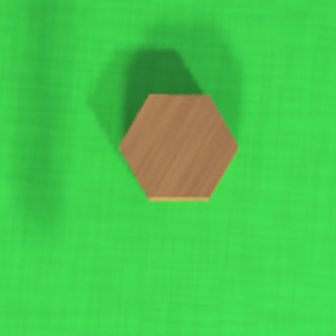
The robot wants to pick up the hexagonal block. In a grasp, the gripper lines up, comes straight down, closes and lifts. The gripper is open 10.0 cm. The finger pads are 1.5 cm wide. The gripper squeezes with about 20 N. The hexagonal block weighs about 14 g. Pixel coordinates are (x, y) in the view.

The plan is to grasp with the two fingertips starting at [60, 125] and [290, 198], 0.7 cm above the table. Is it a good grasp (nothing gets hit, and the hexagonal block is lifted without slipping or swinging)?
Yes.
